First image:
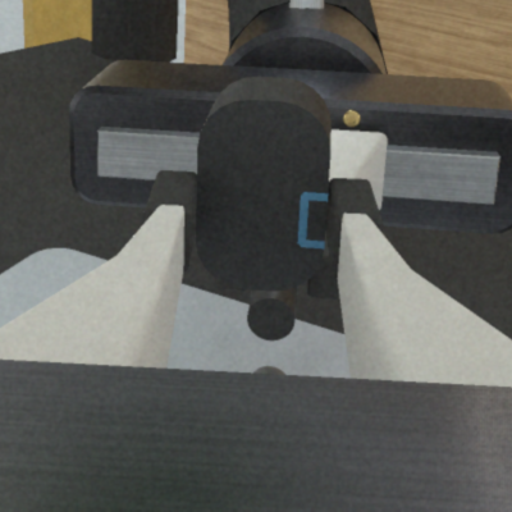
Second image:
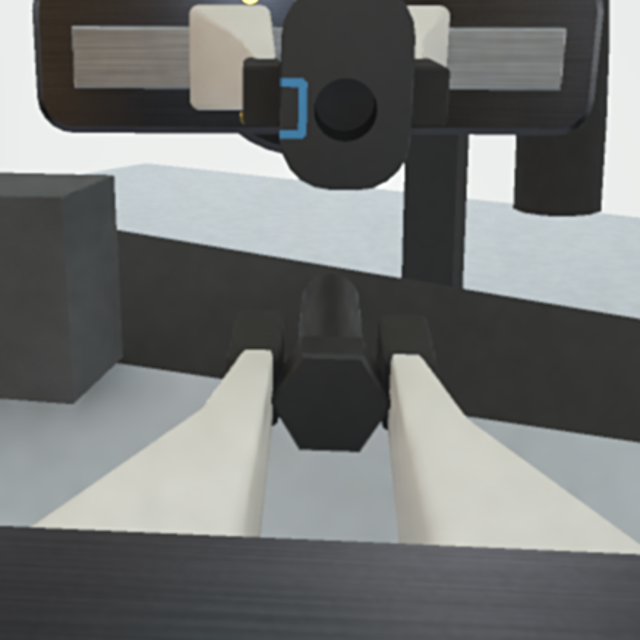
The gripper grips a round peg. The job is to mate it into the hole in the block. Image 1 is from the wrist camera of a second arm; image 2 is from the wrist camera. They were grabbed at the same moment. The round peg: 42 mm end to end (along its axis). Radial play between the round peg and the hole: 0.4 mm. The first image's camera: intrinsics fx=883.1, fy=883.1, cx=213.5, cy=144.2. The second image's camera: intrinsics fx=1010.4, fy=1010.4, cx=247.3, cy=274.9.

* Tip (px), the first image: (270, 319)
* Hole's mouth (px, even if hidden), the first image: (267, 183)
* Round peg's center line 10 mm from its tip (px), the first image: (274, 296)
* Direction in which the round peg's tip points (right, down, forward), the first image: [-0.13, 0.31, -0.94]
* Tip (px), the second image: (330, 301)
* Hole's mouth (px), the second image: (345, 110)
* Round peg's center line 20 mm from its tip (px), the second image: (330, 343)
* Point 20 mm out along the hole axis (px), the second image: (347, 129)
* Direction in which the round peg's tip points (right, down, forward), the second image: [0.08, -0.29, 0.95]
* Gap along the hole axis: 5.8 mm
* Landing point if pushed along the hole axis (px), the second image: (330, 290)
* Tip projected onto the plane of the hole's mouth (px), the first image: (268, 334)
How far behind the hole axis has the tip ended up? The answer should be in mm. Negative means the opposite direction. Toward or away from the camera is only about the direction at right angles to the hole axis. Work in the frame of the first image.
+31.2
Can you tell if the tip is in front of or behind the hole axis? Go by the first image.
Behind
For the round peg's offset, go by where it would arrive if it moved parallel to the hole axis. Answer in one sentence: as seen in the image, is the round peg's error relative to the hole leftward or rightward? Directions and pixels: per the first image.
Its error is rightward.
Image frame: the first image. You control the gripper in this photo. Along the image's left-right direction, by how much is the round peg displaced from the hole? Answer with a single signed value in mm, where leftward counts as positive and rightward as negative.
-4.9 mm
